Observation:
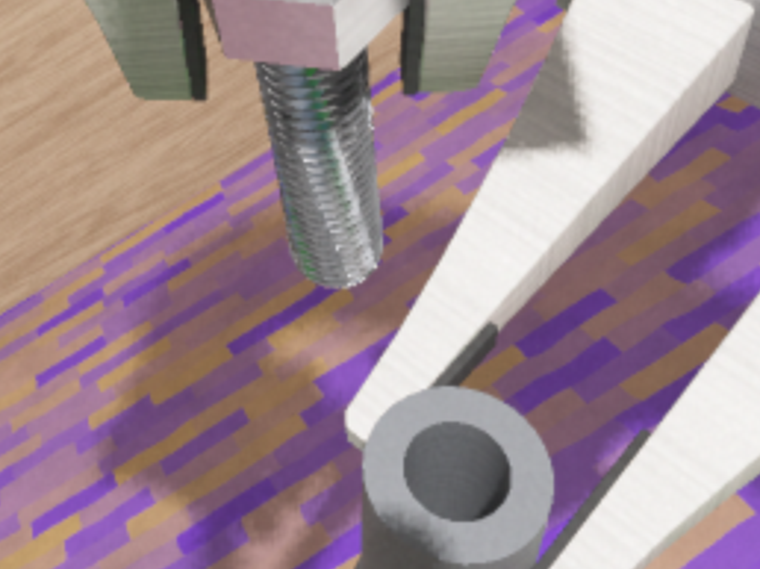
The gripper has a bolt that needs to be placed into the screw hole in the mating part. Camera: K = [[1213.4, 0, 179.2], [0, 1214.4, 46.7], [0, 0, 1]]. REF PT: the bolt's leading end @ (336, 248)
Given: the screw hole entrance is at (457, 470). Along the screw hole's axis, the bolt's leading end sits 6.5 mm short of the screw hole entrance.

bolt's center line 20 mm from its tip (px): (325, 165)
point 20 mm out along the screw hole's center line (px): (469, 380)
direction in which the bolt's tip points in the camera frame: [0.16, 0.61, 0.77]
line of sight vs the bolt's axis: 29°
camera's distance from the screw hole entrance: 15.3 cm
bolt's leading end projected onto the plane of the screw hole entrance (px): (336, 278)
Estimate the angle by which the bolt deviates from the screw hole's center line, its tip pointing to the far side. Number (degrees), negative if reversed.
8
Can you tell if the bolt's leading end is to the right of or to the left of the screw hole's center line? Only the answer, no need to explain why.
left
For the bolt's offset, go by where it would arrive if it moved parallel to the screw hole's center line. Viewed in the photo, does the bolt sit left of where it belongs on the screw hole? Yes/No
Yes
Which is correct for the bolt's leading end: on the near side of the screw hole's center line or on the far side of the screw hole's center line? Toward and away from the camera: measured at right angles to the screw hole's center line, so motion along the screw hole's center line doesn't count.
far side
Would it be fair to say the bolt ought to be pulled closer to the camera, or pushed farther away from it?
pulled
